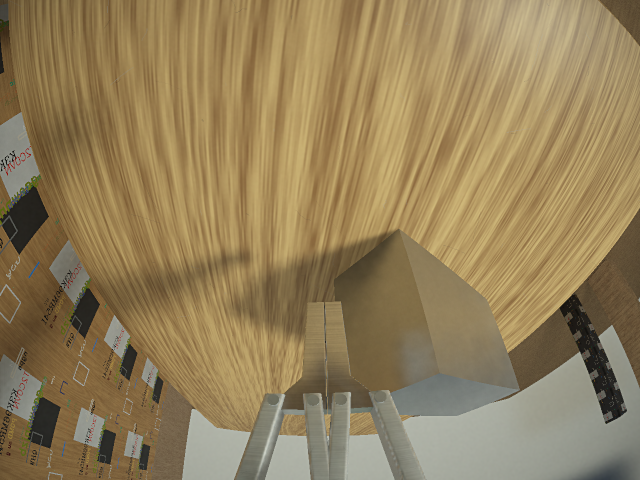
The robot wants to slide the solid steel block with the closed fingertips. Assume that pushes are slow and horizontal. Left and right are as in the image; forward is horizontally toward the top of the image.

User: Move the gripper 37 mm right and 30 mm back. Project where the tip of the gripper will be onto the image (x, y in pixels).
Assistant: [387, 333]

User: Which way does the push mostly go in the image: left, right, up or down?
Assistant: right

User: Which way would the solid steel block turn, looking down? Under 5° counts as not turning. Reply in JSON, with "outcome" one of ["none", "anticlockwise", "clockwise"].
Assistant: {"outcome": "none"}

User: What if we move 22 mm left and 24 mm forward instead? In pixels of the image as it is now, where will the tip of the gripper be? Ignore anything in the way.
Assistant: [272, 276]

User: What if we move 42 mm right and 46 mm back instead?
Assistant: [391, 345]

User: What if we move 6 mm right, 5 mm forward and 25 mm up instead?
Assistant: [339, 349]

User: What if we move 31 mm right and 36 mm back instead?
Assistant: [375, 339]

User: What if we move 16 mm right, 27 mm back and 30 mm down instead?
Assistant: [348, 291]

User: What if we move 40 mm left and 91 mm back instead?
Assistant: [270, 372]

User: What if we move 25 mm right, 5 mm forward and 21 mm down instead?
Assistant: [371, 267]

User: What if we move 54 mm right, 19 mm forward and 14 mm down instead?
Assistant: [433, 256]
